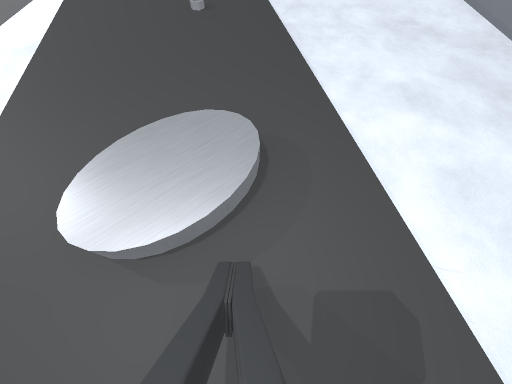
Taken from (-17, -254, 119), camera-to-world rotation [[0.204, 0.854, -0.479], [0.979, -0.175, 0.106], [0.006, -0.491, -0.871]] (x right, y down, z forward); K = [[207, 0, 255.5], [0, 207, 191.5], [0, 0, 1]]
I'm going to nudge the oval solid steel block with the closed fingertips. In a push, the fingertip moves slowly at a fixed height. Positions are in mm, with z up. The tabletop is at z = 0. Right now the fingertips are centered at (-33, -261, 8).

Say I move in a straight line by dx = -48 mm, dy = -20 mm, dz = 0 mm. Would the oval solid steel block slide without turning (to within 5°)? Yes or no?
Yes

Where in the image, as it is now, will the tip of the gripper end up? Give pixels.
(189, 200)

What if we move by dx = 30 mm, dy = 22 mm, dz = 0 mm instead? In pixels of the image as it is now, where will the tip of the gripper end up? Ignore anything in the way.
(294, 337)

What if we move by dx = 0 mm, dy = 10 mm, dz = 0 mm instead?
(254, 271)

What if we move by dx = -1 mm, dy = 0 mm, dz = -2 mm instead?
(234, 274)
